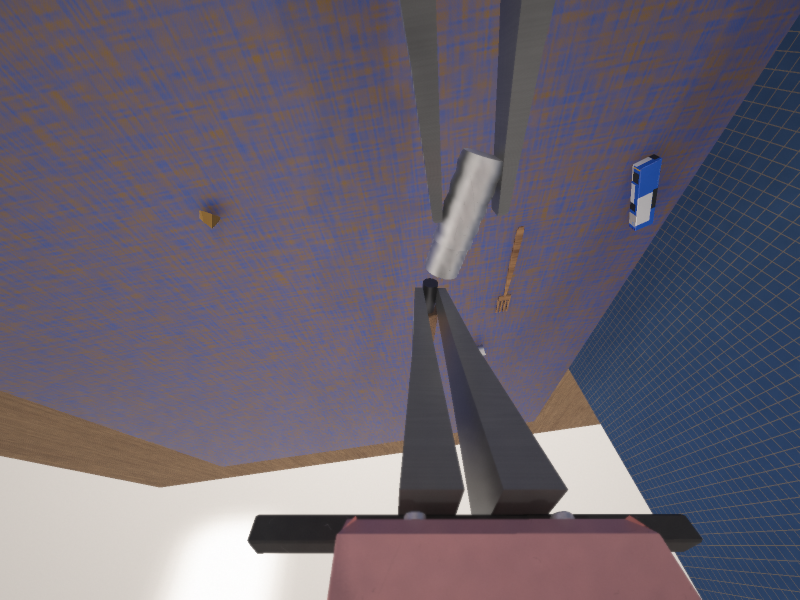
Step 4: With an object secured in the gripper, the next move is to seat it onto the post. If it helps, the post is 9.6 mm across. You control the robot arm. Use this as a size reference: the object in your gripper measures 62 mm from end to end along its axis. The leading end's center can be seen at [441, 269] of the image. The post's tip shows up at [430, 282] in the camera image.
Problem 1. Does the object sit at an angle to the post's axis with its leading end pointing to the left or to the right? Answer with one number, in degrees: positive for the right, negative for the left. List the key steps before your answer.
Leading end at [441, 269]
50 mm back along its center line: [474, 181]
If it were straight, that would be at [454, 180]
The difference has a component of 20.5 px to the right
At about 2.17 px/mm, that's 20.5 / 2.17 = 9.4 mm
Its back end leans asin(9.4 / 50) = 11° that way, so its leading end points to the left
Final answer: -11
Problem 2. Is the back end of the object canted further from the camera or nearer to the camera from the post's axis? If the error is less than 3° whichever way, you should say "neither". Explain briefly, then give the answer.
If it were straight, the object would be seen about 56° from end-on
It's seen about 62° from end-on
Its back end leans 62 - 56 = 6° further from the camera, so its leading end points nearer to the camera
Final answer: further
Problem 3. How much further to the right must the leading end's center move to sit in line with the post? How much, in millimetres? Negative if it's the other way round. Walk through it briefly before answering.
Leading end at [441, 269], post at [430, 282]
Gap along the axis ≈ 12.3 mm
Pushed straight on, it lands at [438, 286]
Its miss has a component of 8.4 px to the right
Scale that way ≈ 1.62 px/mm
Offset = 8.4 / 1.62 = 5.2 mm
Final answer: -5.2
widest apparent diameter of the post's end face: 15 px
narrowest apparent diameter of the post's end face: 9 px
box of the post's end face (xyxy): [422, 278, 438, 287]
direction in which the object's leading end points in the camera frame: [-0.23, 0.77, 0.59]
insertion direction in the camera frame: [-0.02, 0.75, 0.66]
